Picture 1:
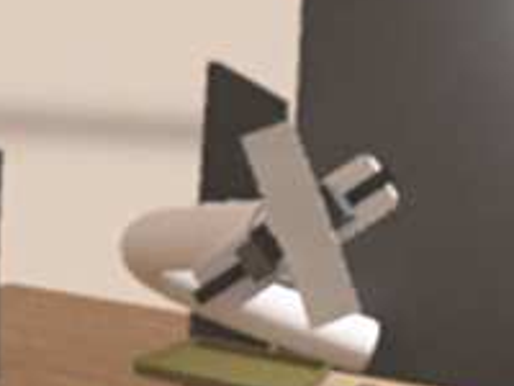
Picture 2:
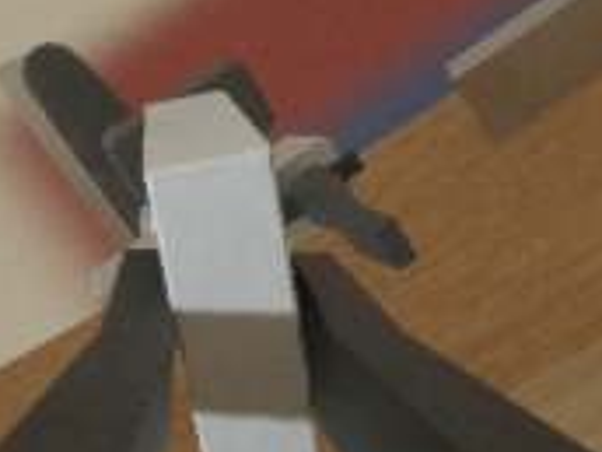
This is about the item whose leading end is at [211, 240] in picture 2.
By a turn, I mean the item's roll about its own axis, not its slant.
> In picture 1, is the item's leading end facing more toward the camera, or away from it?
Toward

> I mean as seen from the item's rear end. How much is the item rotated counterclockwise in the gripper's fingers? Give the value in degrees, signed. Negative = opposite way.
13
